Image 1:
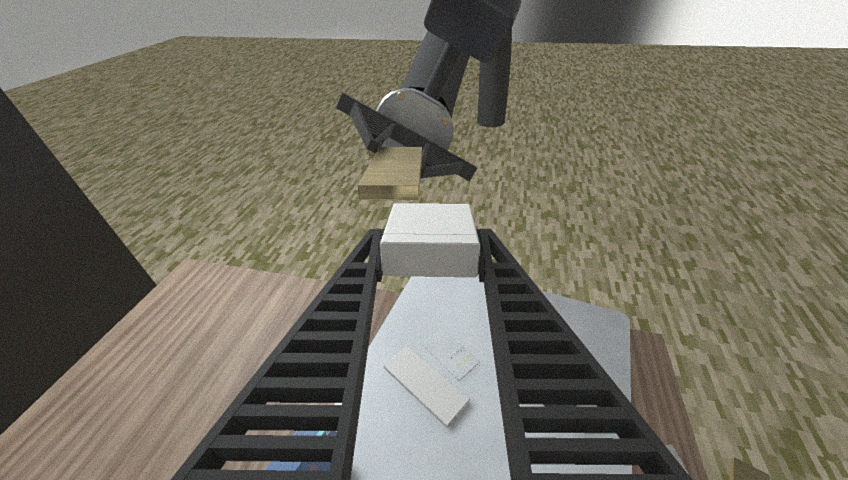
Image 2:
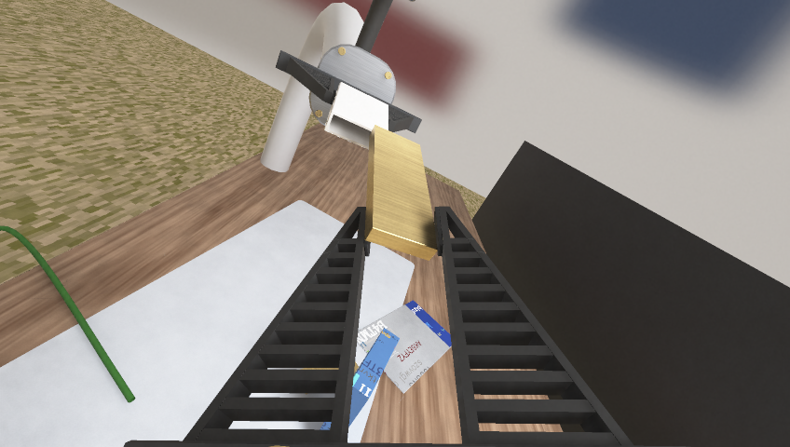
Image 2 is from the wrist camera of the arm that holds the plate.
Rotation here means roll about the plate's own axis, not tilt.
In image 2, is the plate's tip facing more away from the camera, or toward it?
Away

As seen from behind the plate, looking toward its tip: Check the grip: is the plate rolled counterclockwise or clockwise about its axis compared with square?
Clockwise

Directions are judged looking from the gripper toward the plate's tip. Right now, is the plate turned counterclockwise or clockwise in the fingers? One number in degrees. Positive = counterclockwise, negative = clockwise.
-28

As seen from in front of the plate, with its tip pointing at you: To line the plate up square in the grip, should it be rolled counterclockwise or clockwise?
Clockwise

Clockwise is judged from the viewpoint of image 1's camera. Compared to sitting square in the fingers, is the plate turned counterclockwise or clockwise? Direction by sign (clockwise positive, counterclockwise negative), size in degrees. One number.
-28
